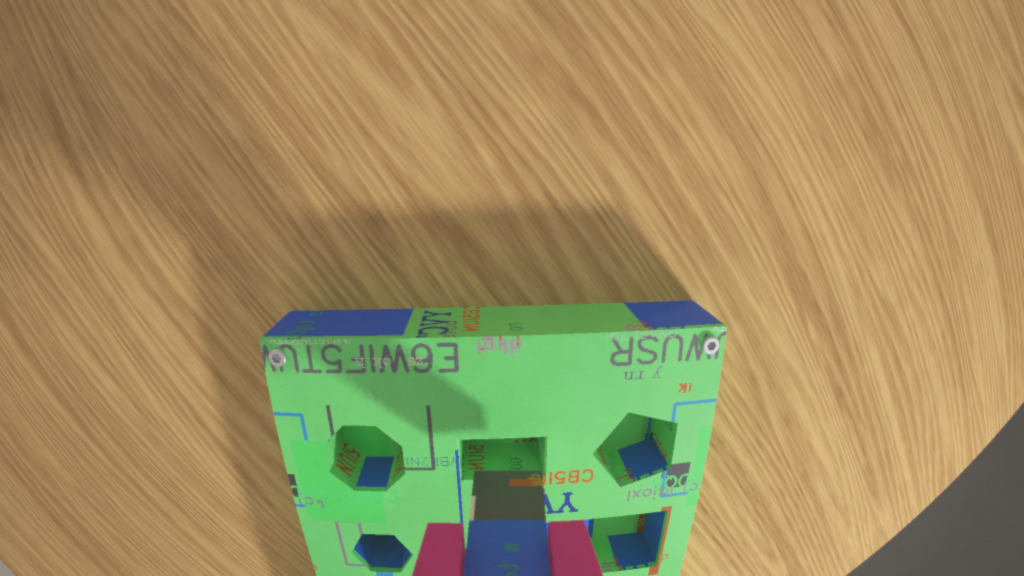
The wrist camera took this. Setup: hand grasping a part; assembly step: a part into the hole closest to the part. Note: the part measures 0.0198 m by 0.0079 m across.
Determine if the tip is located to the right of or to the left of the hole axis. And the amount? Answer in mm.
Right, 1 mm
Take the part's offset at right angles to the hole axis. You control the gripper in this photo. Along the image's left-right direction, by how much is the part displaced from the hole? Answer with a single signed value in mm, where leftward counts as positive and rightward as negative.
-1 mm
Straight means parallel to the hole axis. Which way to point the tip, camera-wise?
Away from the camera.
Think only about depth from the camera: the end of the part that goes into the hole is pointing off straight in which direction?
Toward the camera
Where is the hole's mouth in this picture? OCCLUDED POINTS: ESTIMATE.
[502, 459]
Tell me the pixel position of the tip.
[508, 480]
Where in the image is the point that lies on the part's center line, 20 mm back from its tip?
[507, 527]
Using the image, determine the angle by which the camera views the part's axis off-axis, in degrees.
39.8 degrees
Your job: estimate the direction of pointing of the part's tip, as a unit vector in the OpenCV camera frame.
[0.02, -0.31, 0.95]
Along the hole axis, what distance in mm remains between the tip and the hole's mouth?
12 mm
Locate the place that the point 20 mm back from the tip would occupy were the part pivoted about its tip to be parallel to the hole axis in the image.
[512, 523]
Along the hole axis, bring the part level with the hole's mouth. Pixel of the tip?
[506, 457]
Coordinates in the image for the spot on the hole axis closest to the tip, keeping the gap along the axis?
[504, 481]
